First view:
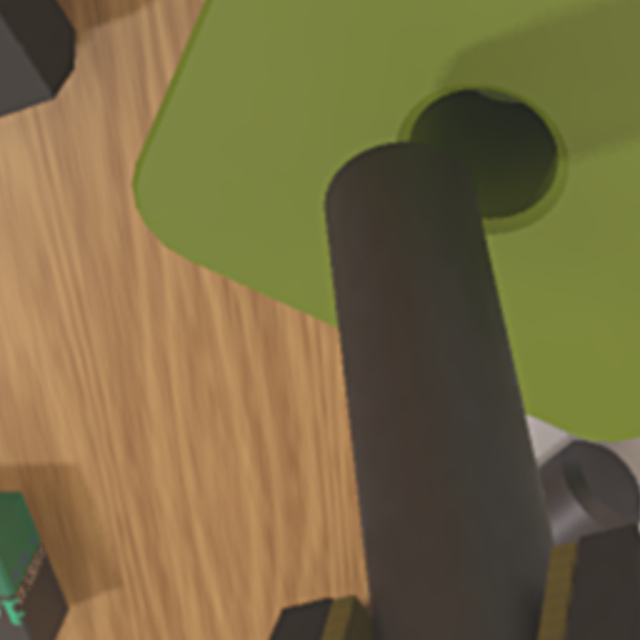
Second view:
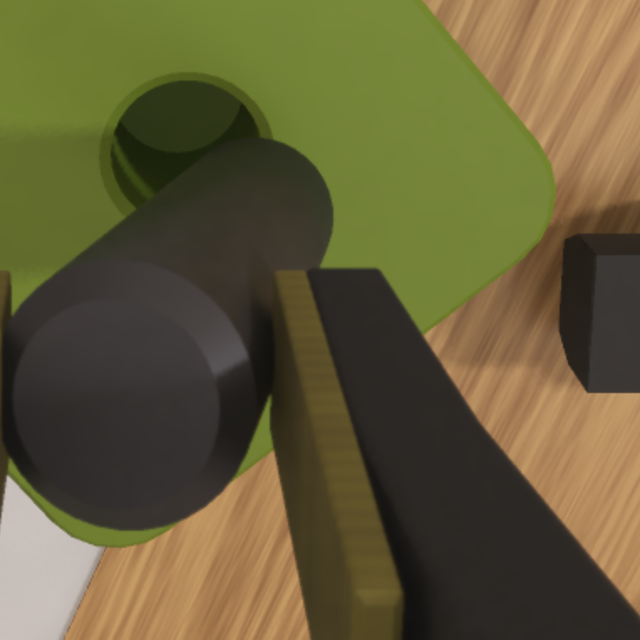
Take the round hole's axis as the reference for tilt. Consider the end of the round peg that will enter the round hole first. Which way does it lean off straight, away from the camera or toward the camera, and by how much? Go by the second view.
Away from the camera, 13°

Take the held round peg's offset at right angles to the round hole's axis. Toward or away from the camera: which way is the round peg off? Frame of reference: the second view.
Away from the camera

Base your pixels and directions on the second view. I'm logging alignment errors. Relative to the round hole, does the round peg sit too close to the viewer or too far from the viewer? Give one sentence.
It sits too far from the viewer.

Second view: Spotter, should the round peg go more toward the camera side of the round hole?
Yes

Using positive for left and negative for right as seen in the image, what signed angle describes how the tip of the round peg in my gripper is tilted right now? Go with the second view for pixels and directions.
-10°

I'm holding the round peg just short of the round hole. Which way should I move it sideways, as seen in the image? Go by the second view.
Left.

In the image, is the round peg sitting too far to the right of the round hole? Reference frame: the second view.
Yes
